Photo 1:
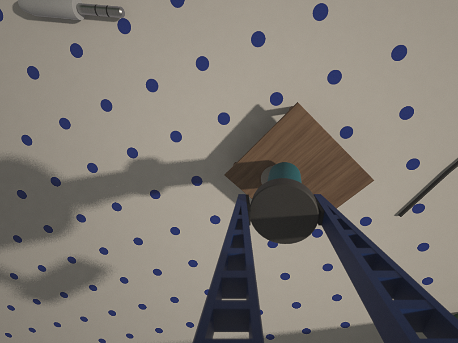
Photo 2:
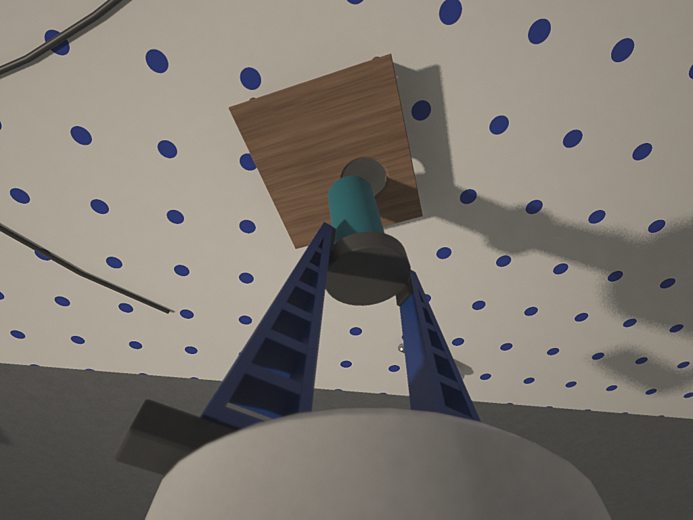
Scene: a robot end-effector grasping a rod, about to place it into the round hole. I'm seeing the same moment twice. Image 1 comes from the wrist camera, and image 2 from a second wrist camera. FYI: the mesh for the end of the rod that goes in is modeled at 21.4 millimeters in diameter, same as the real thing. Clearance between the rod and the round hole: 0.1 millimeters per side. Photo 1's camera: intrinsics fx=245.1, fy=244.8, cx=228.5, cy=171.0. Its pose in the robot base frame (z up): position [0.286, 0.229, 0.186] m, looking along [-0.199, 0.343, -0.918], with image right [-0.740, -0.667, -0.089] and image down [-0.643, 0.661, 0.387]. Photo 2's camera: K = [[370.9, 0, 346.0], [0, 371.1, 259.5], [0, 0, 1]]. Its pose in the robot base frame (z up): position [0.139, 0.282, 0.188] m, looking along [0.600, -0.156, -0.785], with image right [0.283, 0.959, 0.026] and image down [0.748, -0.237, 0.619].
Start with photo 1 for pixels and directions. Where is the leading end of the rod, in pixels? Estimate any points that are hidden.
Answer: [284, 176]
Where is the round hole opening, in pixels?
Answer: [275, 179]
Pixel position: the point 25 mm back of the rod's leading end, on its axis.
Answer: [283, 190]
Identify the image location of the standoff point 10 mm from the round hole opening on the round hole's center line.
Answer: [276, 185]
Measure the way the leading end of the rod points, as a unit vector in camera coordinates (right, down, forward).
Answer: [0.22, -0.33, 0.92]
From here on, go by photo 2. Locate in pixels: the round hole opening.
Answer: [364, 180]
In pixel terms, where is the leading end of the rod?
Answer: [350, 193]
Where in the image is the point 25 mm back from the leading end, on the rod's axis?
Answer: [357, 227]
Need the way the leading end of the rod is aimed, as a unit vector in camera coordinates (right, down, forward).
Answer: [-0.11, -0.70, 0.70]
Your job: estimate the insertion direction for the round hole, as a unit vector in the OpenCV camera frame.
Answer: [-0.03, -0.62, 0.78]
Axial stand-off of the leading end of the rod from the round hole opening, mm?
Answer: 8.0 mm
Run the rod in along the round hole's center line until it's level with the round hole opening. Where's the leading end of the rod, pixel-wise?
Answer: [349, 185]
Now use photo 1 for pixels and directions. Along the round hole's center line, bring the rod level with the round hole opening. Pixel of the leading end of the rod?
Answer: [283, 171]
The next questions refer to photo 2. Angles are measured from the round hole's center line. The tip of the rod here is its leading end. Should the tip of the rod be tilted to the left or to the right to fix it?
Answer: The tip should be tilted to the right.
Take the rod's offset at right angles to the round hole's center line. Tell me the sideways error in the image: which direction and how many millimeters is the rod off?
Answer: Left, 7.7 mm
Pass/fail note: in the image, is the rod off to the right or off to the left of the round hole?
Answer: Off to the left
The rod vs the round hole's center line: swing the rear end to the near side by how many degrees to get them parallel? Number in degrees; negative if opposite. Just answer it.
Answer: +7
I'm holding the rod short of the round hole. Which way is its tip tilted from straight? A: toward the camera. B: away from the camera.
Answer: A
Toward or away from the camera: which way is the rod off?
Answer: Away from the camera
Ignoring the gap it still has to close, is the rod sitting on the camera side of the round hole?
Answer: No
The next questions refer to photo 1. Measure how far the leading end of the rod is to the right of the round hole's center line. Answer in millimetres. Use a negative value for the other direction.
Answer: +6.5
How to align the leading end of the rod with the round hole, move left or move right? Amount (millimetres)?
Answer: 6.5 mm left
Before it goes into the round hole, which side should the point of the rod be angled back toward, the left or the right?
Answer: It should be angled back toward the left.
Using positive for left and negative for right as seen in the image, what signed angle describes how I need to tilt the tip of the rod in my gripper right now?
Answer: 7°
